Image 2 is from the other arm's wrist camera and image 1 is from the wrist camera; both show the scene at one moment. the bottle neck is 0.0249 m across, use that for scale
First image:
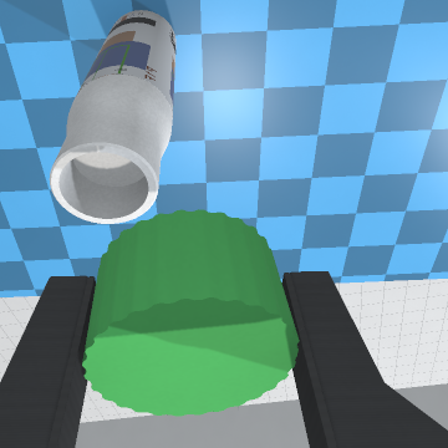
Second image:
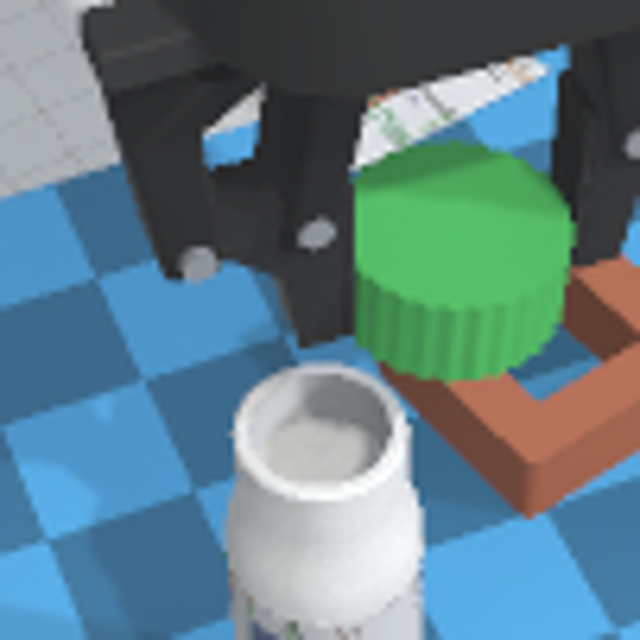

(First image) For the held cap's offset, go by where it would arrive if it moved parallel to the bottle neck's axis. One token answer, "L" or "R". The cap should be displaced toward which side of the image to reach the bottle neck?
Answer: L
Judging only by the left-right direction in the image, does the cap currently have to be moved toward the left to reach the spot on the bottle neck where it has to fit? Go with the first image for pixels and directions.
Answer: Yes
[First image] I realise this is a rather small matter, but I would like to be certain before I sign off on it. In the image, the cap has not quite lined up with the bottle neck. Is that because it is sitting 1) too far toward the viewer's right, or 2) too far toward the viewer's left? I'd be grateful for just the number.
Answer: 1
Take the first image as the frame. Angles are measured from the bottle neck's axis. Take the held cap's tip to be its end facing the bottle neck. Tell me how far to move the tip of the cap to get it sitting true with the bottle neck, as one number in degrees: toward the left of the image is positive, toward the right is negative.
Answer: -3°
